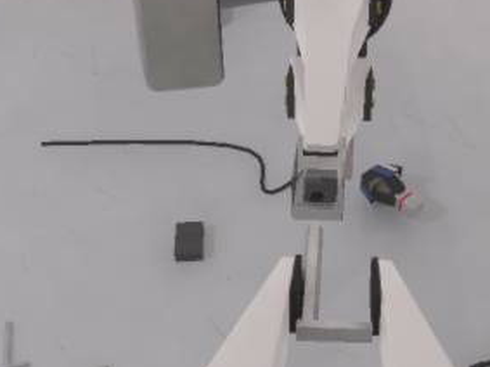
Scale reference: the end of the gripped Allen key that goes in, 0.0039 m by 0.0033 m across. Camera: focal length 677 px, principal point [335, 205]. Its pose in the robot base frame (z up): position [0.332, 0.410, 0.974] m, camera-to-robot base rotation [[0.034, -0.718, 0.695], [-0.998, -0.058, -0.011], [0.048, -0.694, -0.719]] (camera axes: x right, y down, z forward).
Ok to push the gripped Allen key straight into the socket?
Yes. It's lined up and straight, so slide it straight in.
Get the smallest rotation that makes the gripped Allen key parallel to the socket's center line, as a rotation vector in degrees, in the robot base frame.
[0, 0, 0]
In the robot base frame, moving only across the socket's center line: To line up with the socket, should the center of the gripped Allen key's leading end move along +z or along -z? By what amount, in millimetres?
0.0 mm
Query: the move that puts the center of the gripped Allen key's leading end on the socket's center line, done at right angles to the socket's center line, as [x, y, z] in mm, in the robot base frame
[0.0, 0.0, 0.0]
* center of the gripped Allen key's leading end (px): [314, 228]
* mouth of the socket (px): [317, 199]
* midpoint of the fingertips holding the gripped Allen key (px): [336, 274]
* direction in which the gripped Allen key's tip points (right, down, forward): [0.02, -0.52, 0.85]
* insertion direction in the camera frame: [0.02, -0.52, 0.85]
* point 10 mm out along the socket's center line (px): [315, 221]
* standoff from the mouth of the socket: 13.0 mm
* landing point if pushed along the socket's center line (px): [317, 199]
